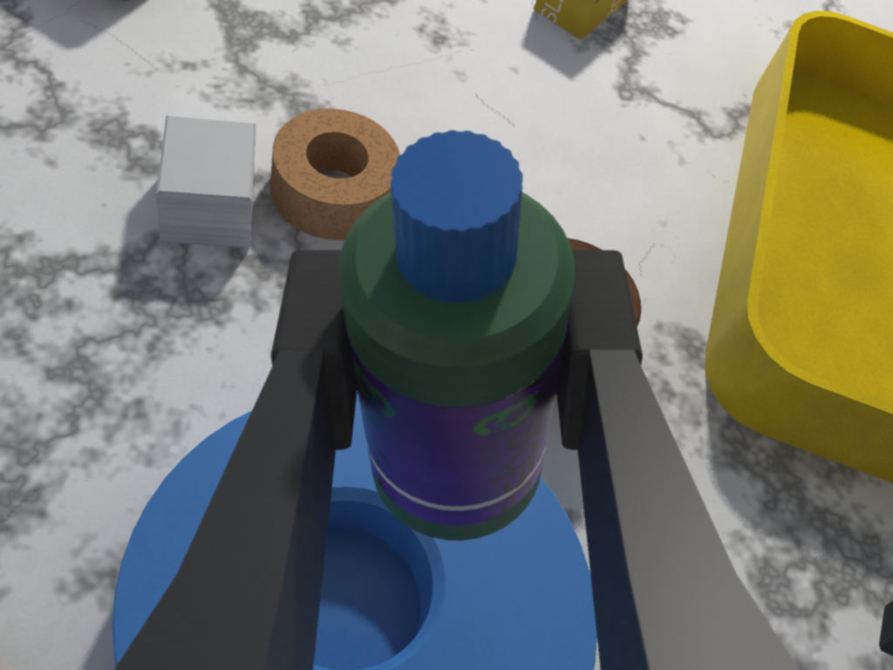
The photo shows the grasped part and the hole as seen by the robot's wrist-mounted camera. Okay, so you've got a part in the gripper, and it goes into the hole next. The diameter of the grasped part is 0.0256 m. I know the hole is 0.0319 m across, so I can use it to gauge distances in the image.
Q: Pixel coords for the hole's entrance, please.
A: (348,577)
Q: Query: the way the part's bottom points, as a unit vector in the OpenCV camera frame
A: [0.00, 0.54, 0.84]
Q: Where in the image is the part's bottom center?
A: (456,464)
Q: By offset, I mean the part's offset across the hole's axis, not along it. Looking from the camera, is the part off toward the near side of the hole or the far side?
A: Far side
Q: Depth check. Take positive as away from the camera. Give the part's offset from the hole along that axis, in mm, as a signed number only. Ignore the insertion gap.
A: +7.5
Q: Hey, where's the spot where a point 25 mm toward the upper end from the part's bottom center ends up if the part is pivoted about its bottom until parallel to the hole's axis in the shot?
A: (494,382)
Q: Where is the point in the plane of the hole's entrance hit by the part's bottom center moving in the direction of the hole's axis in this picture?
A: (413,561)
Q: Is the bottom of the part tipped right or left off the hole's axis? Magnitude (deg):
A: 10 degrees right
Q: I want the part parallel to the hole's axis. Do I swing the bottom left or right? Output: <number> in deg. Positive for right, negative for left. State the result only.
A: -10
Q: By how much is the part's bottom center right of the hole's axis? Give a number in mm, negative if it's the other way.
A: 10.0
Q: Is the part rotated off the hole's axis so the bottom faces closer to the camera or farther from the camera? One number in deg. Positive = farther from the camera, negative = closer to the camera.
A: 4
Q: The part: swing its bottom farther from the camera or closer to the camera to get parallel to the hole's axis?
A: Closer
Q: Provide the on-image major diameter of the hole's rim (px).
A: 175
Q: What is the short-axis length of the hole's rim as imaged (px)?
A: 169
